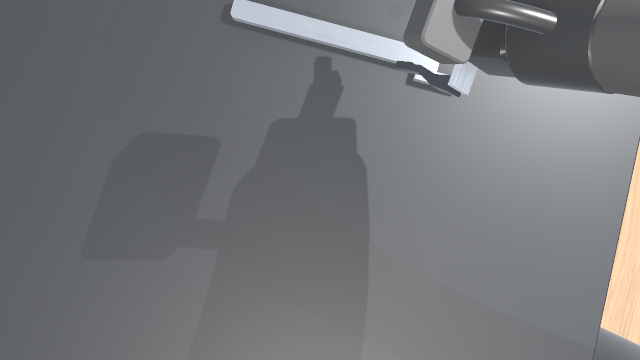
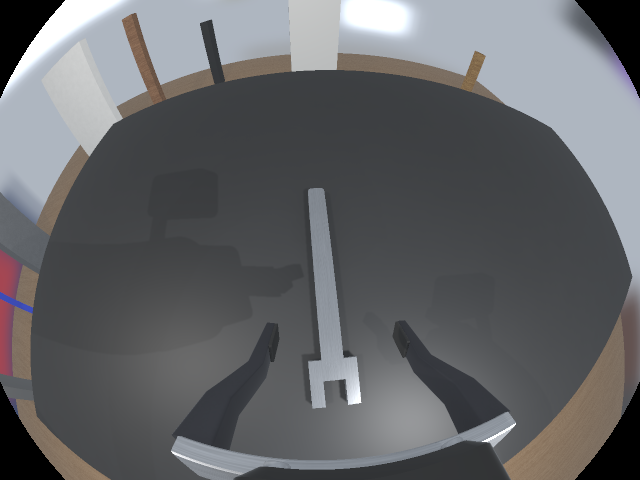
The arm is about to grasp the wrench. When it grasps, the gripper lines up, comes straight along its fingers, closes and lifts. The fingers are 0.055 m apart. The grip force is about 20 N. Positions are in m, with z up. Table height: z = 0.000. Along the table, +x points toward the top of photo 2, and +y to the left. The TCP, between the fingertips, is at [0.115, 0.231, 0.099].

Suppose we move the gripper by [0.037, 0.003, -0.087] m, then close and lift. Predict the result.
It's held firmly, and lifts cleanly.

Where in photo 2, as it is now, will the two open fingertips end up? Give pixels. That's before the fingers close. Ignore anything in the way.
[293, 295] and [354, 295]
